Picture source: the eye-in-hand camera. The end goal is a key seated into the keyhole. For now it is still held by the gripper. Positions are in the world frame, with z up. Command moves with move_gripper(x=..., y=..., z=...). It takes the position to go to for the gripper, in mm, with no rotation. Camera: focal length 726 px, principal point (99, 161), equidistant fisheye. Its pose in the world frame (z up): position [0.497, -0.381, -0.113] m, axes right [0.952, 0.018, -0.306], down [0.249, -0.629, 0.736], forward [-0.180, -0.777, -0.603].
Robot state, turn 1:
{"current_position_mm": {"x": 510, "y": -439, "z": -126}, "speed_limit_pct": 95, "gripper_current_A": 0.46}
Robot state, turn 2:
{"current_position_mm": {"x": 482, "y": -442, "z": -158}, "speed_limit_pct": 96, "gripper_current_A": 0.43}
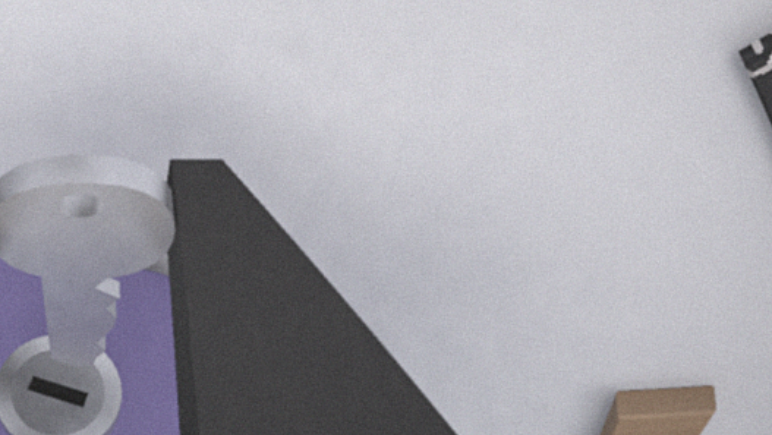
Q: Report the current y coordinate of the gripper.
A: -442
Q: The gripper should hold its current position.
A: move_gripper(x=482, y=-442, z=-158)
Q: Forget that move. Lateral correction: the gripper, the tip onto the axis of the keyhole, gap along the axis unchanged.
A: move_gripper(x=478, y=-442, z=-156)
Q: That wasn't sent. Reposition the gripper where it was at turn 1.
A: move_gripper(x=510, y=-439, z=-126)
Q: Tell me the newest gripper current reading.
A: 0.43 A
